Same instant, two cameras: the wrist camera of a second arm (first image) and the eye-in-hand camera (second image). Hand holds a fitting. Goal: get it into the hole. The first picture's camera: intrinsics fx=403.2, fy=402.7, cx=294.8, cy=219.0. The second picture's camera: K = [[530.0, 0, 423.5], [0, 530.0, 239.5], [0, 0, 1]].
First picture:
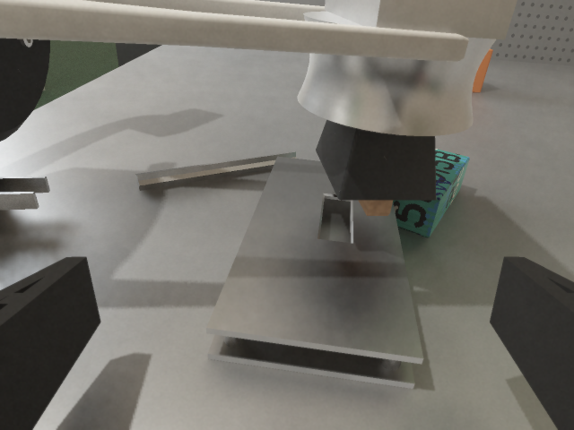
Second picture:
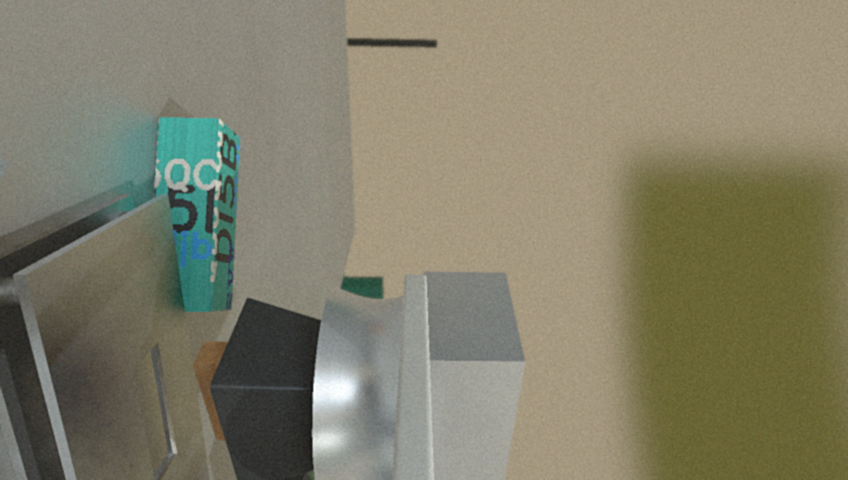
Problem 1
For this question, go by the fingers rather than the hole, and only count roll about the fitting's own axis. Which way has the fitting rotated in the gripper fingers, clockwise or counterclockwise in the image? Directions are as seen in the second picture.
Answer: Counterclockwise

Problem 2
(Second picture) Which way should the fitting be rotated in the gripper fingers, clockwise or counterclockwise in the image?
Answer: Clockwise

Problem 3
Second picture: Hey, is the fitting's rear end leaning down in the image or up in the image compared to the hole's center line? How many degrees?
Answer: 0°

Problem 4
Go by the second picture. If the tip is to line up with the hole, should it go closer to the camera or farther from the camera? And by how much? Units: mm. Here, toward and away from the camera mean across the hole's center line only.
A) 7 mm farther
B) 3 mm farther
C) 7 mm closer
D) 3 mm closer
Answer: C
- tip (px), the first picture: (365, 195)
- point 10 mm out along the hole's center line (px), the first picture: (340, 191)
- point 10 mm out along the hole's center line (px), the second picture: (197, 415)
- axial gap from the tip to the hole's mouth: 10 mm
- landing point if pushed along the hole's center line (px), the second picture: (172, 392)
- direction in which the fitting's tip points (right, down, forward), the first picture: [-0.07, 0.86, 0.51]

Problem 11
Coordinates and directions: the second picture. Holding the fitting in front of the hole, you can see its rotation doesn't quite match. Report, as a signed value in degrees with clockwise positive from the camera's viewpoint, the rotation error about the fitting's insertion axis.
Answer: -14 degrees

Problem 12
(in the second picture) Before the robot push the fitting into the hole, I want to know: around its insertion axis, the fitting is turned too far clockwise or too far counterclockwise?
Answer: Too far counterclockwise
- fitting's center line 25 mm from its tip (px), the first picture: (377, 127)
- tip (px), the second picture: (209, 392)
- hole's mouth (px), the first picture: (336, 215)
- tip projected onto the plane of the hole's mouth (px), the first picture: (361, 218)
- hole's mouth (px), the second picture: (157, 415)
